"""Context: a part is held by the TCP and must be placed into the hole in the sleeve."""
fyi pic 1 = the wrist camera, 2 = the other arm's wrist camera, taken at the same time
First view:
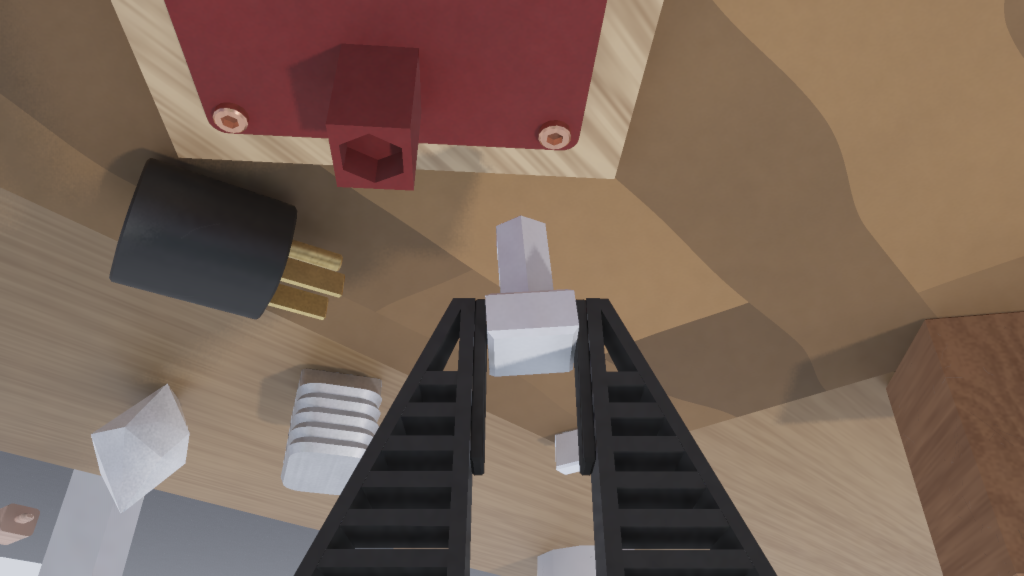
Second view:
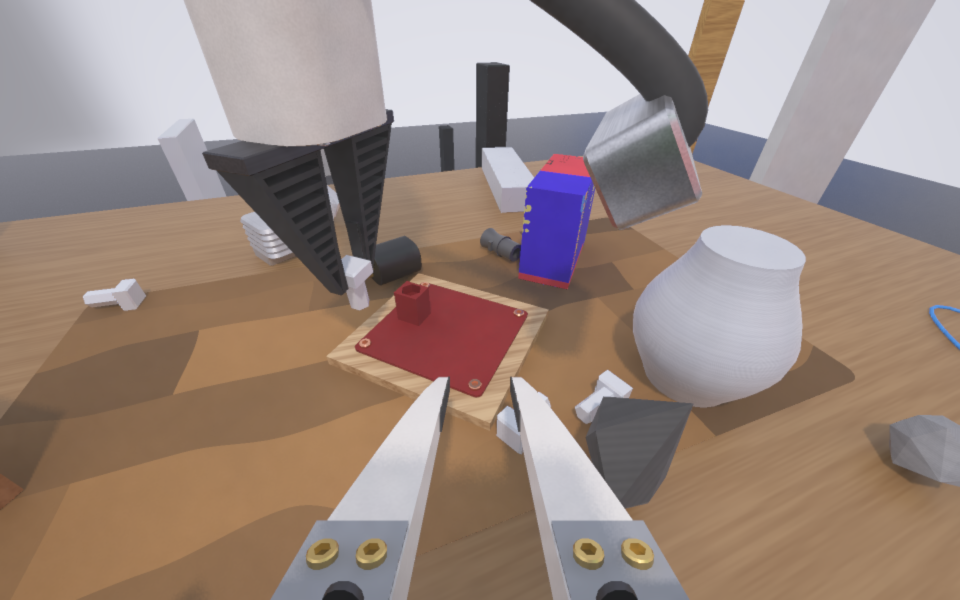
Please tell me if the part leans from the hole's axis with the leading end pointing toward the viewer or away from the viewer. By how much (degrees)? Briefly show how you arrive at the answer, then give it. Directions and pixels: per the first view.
Leading end at (520, 230)
20 mm back along its center line: (528, 315)
If it were straight, that would be at (520, 317)
The difference has a component of 1.5 px toward the viewer
At about 2.92 px/mm, that's 1.5 / 2.92 = 0.5 mm
Its back end leans asin(0.5 / 20) = 1° that way, so its leading end points away from the viewer
Answer: away, 1°

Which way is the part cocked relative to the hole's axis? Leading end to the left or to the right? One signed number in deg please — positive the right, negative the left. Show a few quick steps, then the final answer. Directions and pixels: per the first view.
Leading end at (520, 230)
20 mm back along its center line: (528, 315)
If it were straight, that would be at (520, 317)
The difference has a component of 7.6 px to the right
At about 5.44 px/mm, that's 7.6 / 5.44 = 1.4 mm
Its back end leans asin(1.4 / 20) = 4° that way, so its leading end points to the left
Answer: -4

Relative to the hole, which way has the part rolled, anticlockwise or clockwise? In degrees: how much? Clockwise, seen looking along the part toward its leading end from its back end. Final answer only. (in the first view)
anticlockwise, 4°

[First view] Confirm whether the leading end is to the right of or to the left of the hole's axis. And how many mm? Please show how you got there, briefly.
Leading end at (520, 230), hole at (372, 159)
Gap along the axis ≈ 2.5 mm
Pushed straight in, it lands at (520, 220)
Its miss has a component of 151.3 px to the right
Scale that way ≈ 5.29 px/mm
Offset = 151.3 / 5.29 = 28.6 mm
Answer: right, 28.6 mm

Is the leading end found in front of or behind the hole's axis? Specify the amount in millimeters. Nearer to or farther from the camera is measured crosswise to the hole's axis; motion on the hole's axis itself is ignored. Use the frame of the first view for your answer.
behind, 14.5 mm
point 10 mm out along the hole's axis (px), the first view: (365, 201)
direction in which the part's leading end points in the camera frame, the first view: [-0.07, -0.82, 0.57]
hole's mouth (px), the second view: (411, 289)
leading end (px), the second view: (360, 304)
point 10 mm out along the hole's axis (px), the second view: (409, 276)
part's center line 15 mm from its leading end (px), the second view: (354, 284)
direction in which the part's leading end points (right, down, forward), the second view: [0.00, 0.75, 0.66]
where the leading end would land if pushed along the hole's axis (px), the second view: (361, 308)
